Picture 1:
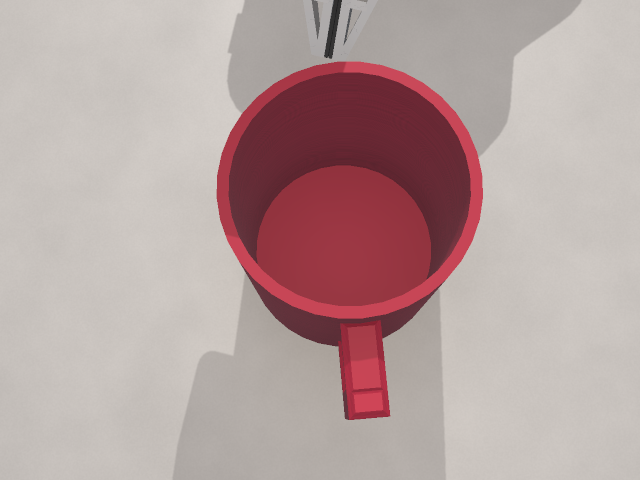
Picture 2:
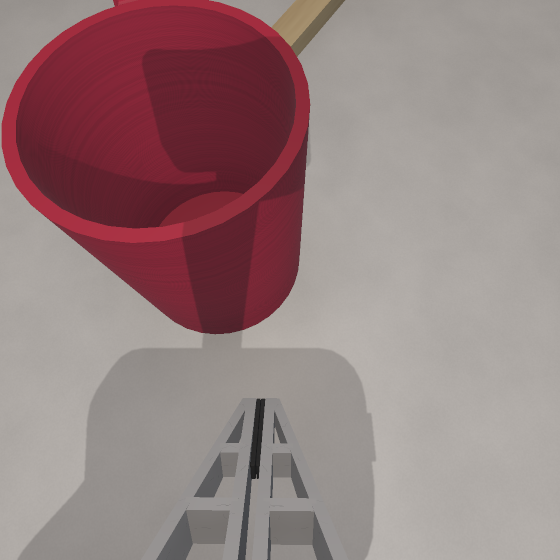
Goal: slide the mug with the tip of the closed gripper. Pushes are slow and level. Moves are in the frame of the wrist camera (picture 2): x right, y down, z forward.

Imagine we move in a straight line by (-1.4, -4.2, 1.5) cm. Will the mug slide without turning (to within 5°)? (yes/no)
yes
